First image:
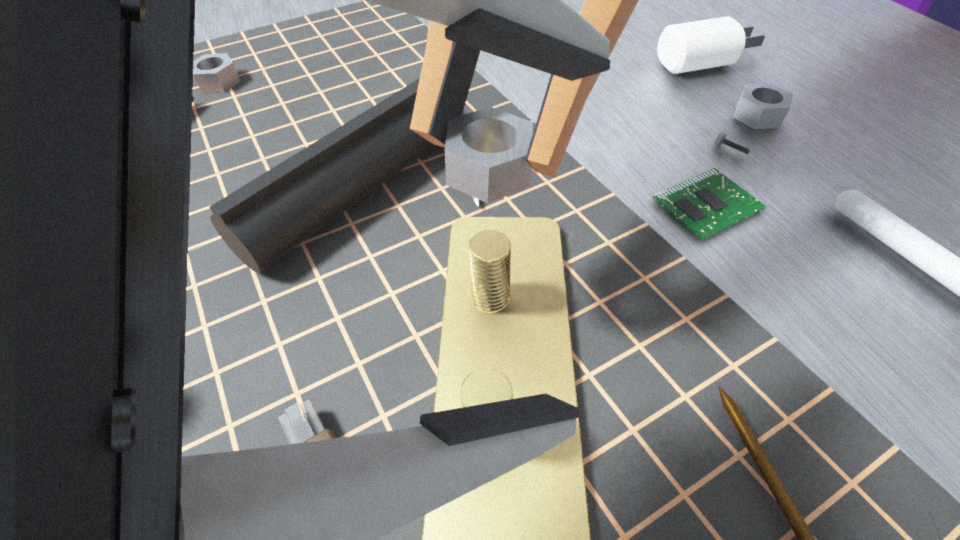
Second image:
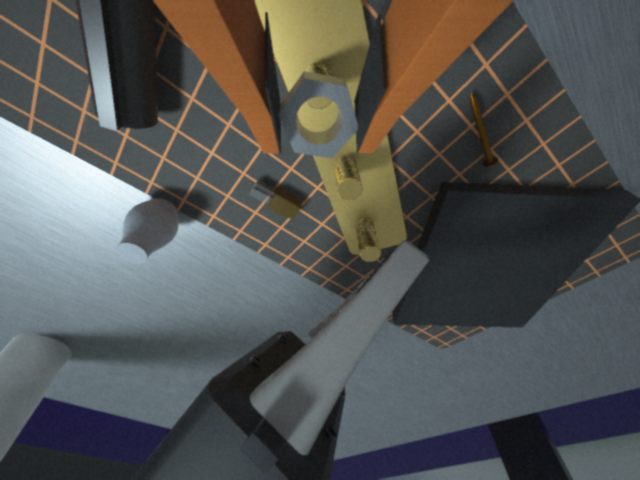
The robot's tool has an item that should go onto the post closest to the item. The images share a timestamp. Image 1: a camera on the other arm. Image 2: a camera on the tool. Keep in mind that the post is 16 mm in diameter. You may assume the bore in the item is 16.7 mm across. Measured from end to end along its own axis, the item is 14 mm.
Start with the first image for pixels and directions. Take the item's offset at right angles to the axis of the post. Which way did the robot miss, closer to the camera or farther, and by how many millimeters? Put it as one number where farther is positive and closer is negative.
+1.2 mm
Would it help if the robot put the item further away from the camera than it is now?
No
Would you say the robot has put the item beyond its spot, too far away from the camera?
Yes
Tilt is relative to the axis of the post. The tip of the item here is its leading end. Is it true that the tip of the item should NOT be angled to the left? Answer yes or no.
yes
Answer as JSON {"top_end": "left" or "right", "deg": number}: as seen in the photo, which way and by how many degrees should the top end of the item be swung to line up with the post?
{"top_end": "left", "deg": 3}
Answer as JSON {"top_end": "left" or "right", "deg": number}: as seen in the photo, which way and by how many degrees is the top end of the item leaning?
{"top_end": "right", "deg": 3}
